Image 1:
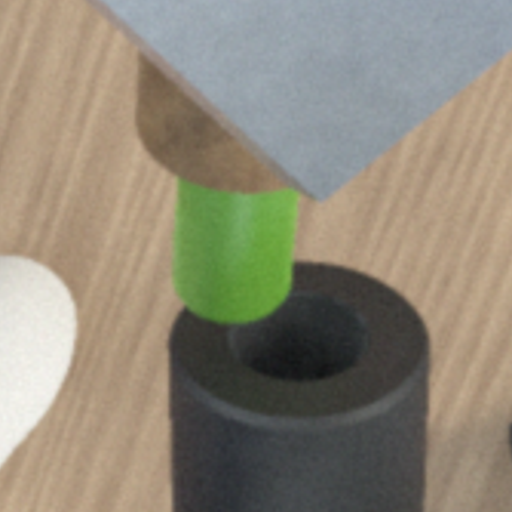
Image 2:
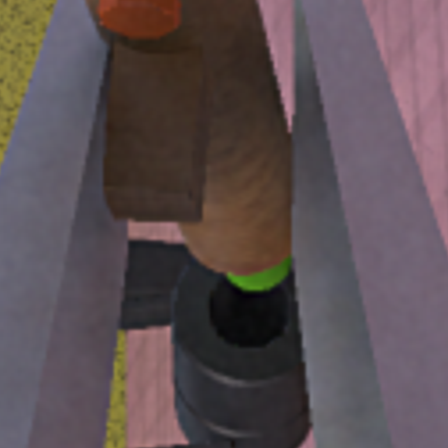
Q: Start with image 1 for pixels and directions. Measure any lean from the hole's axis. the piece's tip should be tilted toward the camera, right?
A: yes

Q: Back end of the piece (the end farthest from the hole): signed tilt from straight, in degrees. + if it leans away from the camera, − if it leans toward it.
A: -8.1°

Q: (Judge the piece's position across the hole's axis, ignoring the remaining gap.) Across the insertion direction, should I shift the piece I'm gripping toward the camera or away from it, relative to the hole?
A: I should shift it toward the camera.

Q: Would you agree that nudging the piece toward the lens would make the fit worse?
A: No

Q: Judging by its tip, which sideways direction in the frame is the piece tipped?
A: Left

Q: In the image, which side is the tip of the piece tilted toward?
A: Left

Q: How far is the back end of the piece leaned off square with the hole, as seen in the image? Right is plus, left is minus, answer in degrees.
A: 3.7°

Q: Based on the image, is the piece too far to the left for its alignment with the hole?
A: Yes
